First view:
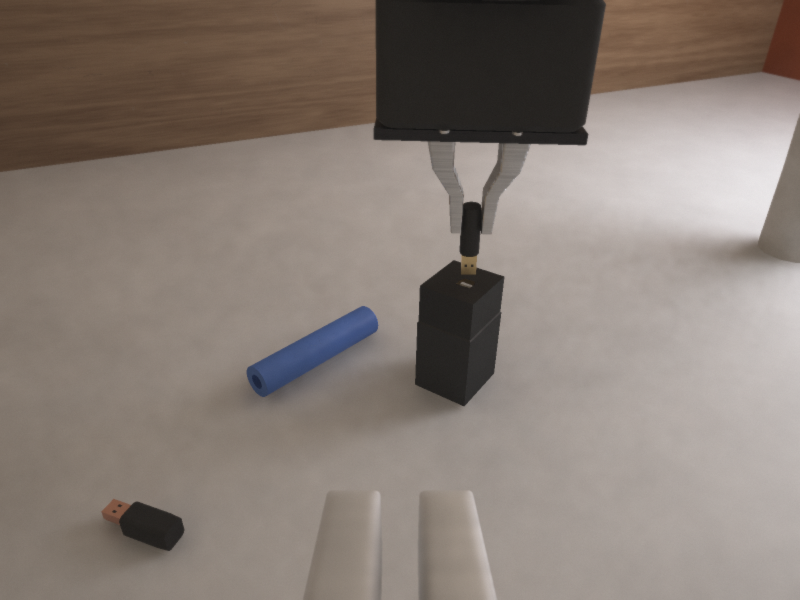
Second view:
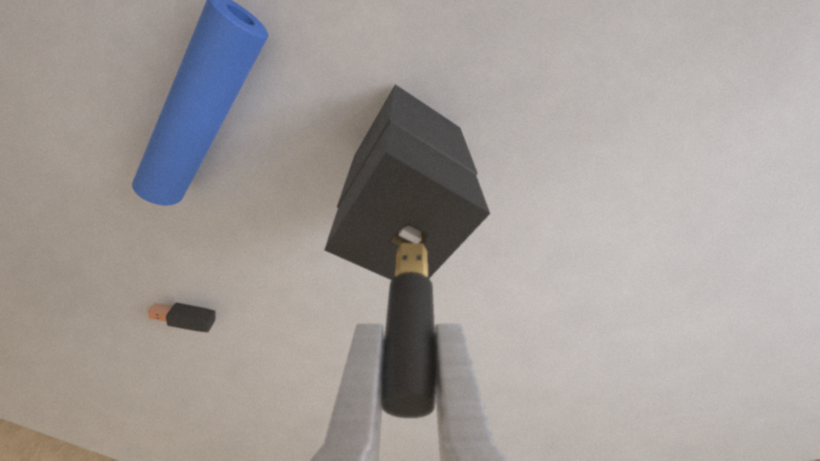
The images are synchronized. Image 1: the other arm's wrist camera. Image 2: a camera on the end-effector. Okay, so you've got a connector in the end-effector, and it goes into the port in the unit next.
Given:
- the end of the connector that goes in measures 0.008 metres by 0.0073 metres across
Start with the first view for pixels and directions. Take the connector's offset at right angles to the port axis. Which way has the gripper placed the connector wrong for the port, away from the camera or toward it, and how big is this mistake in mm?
Away from the camera, 0.8 mm.

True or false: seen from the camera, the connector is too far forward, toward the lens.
False

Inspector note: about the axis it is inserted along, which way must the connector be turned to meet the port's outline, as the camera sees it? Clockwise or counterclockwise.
clockwise

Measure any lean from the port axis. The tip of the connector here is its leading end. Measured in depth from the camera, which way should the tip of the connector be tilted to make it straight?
Toward the camera

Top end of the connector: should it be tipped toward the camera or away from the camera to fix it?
away
